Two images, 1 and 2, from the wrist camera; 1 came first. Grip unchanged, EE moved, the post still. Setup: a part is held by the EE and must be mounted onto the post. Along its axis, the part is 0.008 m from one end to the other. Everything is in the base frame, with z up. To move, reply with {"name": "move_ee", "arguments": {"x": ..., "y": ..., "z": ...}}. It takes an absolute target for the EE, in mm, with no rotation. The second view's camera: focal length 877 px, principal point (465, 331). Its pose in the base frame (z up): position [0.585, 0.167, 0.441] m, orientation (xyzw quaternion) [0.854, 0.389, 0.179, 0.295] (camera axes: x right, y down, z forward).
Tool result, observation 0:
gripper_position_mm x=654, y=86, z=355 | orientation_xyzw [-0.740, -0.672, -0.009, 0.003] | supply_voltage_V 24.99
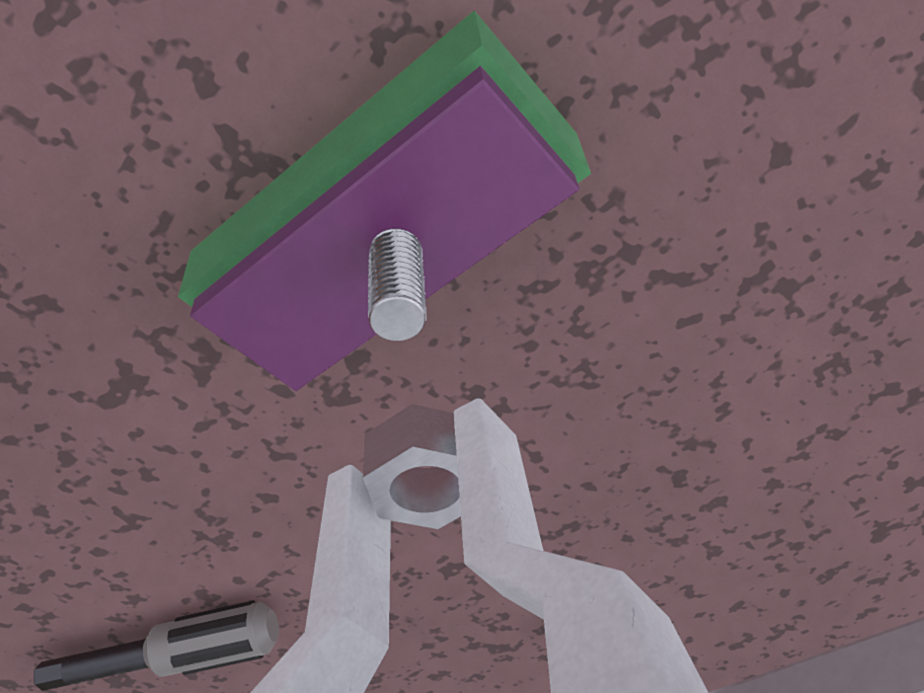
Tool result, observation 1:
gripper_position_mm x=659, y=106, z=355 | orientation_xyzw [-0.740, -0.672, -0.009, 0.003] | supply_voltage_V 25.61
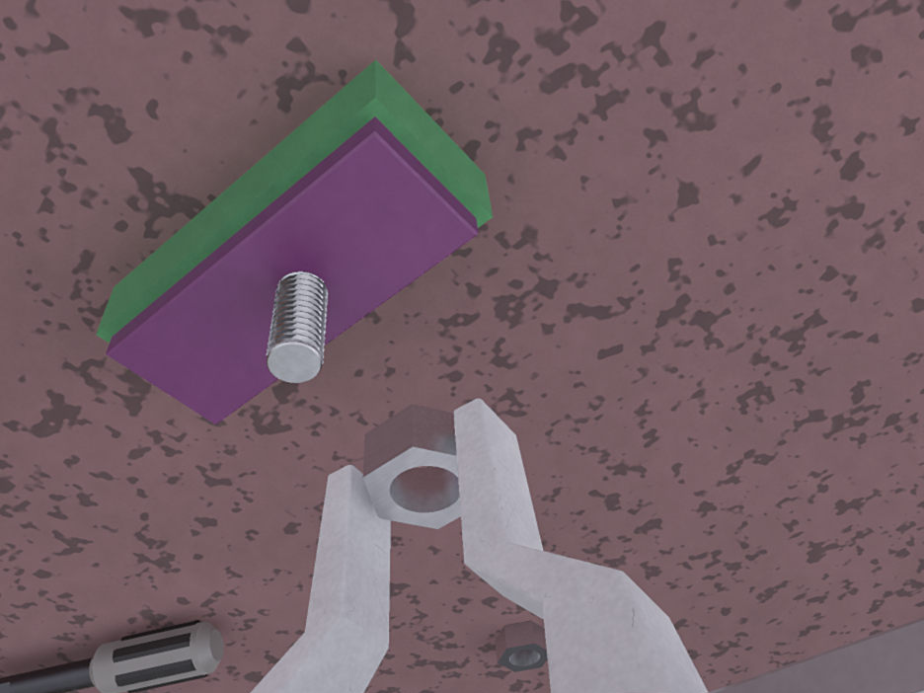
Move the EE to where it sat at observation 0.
{"name": "move_ee", "arguments": {"x": 654, "y": 86, "z": 355}}

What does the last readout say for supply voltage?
25.61 V

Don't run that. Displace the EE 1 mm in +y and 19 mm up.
{"name": "move_ee", "arguments": {"x": 659, "y": 107, "z": 374}}
